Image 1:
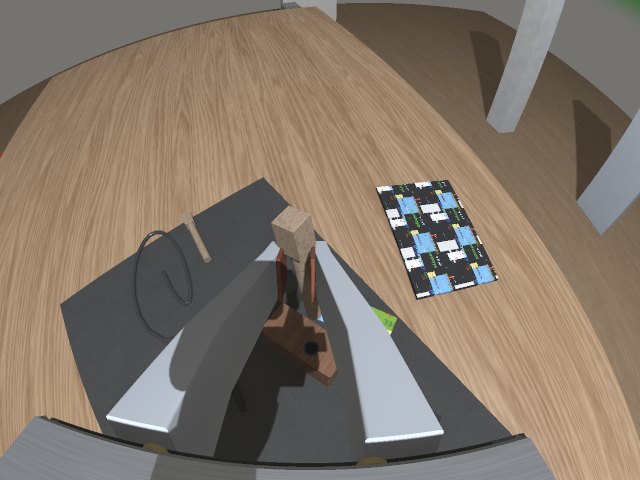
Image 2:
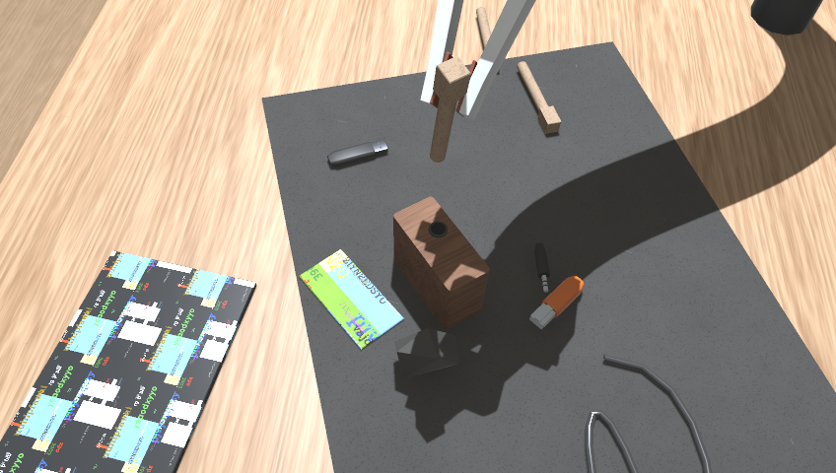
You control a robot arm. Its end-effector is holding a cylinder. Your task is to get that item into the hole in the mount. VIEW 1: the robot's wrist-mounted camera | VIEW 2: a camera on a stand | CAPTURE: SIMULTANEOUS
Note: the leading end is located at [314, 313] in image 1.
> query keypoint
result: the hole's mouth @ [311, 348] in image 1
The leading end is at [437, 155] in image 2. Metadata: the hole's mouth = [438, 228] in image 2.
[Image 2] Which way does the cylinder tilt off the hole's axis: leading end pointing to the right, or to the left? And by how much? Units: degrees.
Left, 3 degrees

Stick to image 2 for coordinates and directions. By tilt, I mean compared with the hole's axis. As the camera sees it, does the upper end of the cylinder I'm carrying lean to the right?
Yes

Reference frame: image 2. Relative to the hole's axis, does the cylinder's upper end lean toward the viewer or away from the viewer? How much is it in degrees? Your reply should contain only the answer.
Toward, 10 degrees
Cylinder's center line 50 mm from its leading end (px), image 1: [302, 265]
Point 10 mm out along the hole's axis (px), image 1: [311, 344]
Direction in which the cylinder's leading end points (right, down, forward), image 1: [0.11, 0.67, 0.73]
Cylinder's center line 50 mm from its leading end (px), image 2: [446, 107]
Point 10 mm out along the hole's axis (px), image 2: [438, 220]
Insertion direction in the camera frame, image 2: [-0.03, 0.57, 0.82]
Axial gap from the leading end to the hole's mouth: 77.1 mm
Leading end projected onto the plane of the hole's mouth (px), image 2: [431, 229]
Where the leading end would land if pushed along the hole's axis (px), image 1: [315, 345]

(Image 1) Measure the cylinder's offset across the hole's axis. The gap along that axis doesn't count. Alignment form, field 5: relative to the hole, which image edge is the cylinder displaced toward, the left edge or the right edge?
Right edge

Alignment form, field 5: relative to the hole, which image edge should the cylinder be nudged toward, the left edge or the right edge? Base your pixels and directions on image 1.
Left edge
